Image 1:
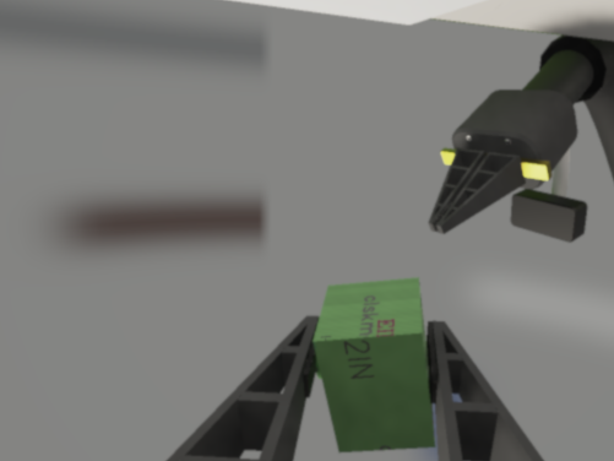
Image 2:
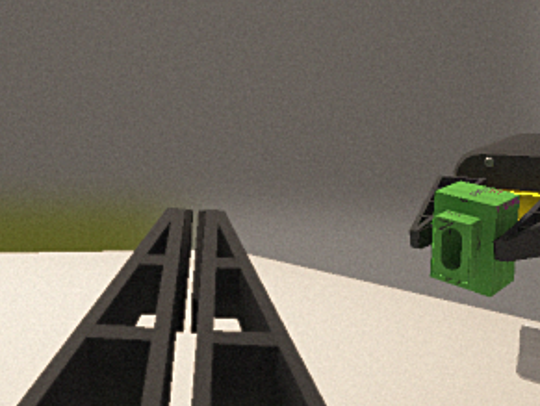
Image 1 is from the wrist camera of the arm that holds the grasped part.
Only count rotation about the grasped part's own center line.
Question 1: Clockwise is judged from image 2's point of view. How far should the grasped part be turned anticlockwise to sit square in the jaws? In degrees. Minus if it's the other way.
9
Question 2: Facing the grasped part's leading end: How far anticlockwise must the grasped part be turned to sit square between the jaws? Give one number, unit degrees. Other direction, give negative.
9
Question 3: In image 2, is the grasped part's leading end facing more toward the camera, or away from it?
Toward
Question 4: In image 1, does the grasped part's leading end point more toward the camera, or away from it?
Away
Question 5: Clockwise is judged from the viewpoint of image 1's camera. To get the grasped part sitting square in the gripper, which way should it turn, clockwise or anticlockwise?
Clockwise
